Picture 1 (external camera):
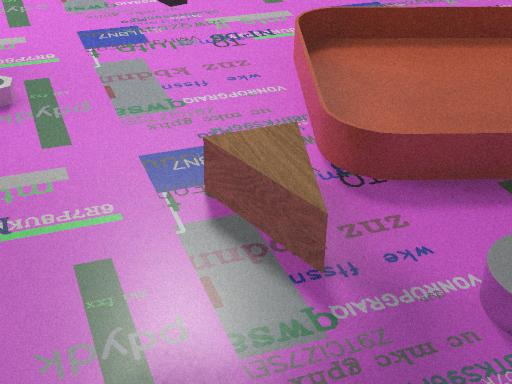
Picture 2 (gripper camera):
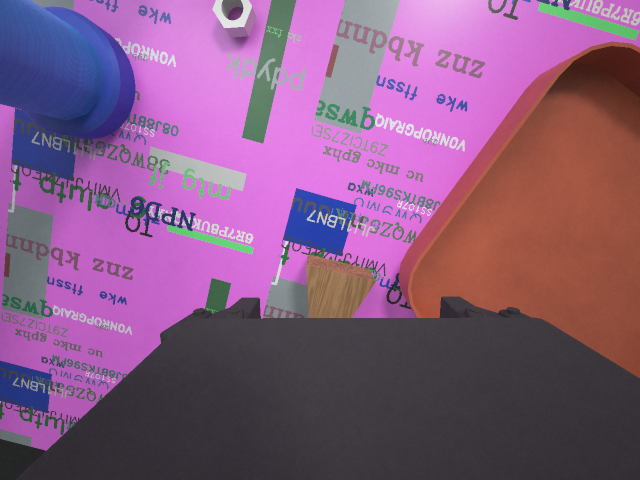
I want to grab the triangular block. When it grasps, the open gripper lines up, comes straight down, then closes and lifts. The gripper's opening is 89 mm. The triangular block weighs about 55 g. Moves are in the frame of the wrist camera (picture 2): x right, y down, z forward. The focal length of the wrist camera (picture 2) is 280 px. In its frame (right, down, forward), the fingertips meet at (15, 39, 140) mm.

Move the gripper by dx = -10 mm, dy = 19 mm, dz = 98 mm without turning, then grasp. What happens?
It's held firmly, and lifts cleanly.

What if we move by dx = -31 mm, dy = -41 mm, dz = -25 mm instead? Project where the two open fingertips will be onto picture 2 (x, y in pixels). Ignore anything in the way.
(175, 235) and (390, 233)

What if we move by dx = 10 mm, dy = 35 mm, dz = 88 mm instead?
(295, 331) and (405, 331)

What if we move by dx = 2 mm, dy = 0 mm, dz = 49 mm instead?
(278, 297) and (411, 297)

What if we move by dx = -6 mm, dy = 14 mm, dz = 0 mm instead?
(249, 346) and (427, 346)
